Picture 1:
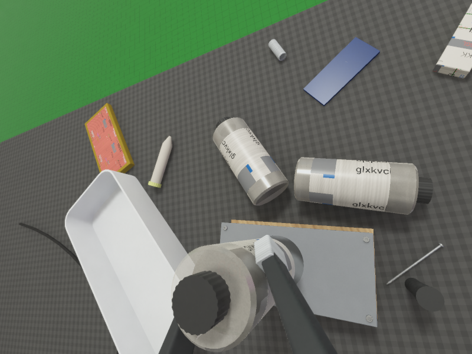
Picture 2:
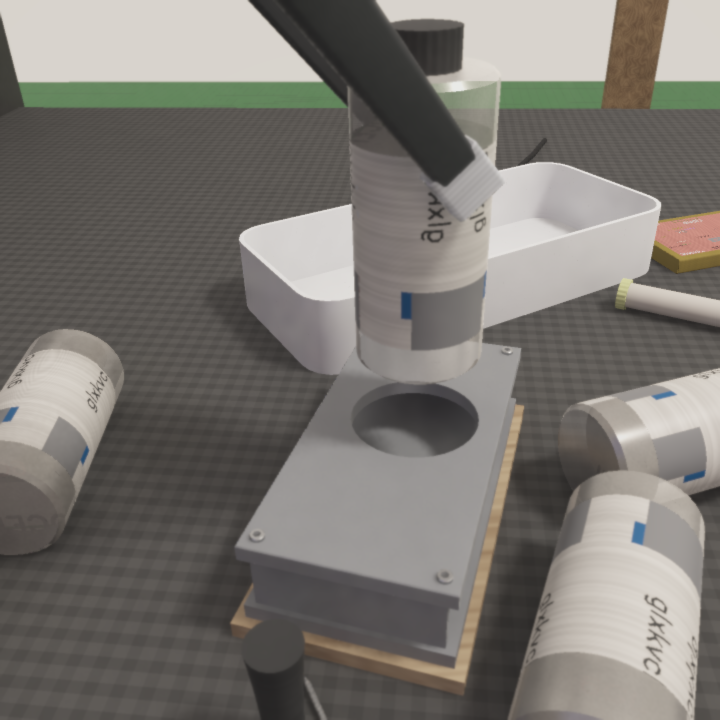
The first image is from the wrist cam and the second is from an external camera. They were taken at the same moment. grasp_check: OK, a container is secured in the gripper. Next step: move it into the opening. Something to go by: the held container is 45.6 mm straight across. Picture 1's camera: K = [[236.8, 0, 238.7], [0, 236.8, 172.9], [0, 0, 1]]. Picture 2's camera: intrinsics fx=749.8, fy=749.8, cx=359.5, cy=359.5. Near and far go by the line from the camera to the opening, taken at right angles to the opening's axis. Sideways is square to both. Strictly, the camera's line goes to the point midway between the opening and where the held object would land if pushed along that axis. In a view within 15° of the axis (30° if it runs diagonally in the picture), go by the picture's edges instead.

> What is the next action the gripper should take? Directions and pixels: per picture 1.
It's lined up and straight, so push it straight in.
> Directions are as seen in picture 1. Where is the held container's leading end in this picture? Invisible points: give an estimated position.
(267, 265)
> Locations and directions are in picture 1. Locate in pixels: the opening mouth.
(276, 262)
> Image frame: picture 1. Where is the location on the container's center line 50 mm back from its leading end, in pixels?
(246, 276)
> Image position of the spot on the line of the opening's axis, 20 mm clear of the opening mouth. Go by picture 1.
(271, 265)
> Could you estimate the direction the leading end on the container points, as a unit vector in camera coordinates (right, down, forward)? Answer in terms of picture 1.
[0.39, 0.21, 0.90]
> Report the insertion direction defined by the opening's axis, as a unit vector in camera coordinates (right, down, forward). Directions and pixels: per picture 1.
[0.39, 0.21, 0.90]
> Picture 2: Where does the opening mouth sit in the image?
(414, 416)
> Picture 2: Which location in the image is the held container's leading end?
(418, 352)
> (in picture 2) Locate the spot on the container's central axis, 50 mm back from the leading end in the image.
(420, 224)
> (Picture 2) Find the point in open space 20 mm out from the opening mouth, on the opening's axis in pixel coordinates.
(415, 373)
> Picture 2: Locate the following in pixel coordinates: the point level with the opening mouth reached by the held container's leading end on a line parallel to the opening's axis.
(417, 416)
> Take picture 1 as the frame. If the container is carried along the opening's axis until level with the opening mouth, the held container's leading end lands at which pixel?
(276, 261)
